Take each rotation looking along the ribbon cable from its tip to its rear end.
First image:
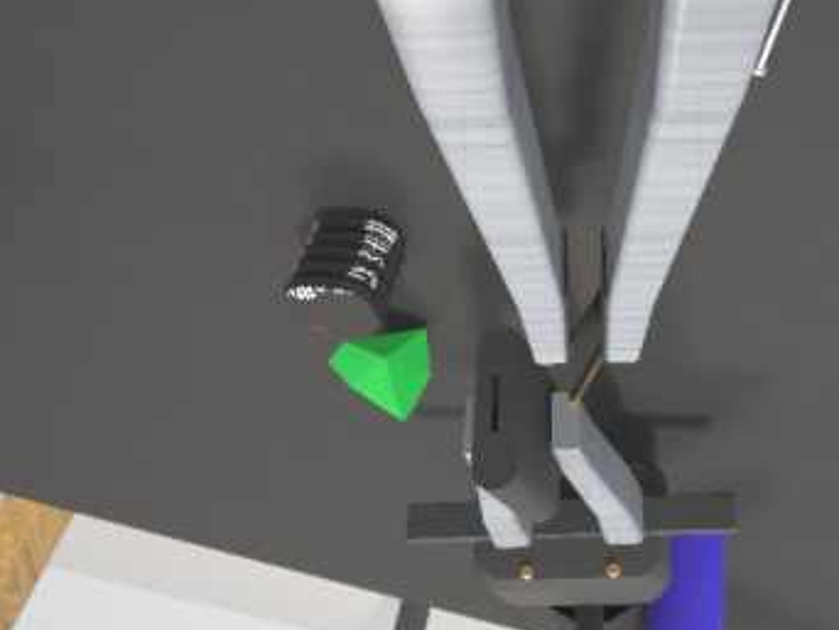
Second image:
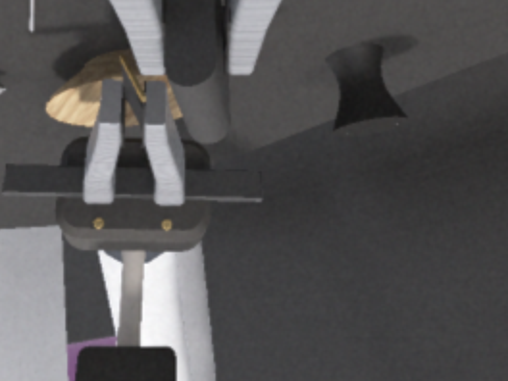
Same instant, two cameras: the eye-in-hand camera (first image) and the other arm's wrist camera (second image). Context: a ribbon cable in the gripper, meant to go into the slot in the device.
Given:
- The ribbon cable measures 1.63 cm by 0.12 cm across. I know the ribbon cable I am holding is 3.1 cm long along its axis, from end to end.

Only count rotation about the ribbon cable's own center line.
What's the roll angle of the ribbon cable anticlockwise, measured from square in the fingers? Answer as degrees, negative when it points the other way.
28
